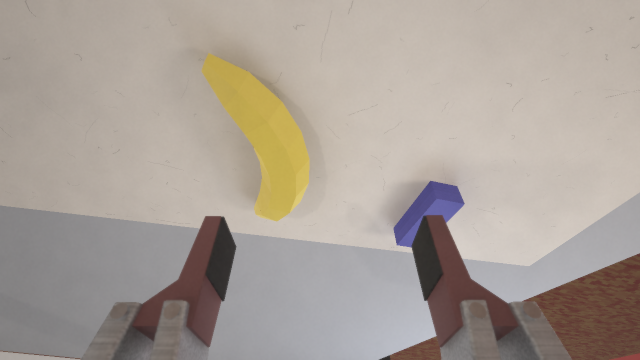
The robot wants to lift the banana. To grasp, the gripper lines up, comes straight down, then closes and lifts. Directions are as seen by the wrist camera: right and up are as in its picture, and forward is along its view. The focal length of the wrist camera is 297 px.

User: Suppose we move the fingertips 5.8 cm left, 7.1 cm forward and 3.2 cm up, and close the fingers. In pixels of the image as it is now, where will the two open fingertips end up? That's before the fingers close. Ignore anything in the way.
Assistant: (173, 162) and (288, 161)

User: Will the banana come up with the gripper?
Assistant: No.

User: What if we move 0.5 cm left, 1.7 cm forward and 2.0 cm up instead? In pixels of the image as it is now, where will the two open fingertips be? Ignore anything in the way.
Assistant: (231, 181) and (393, 180)

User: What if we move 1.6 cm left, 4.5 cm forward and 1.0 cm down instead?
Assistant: (225, 236) and (360, 235)
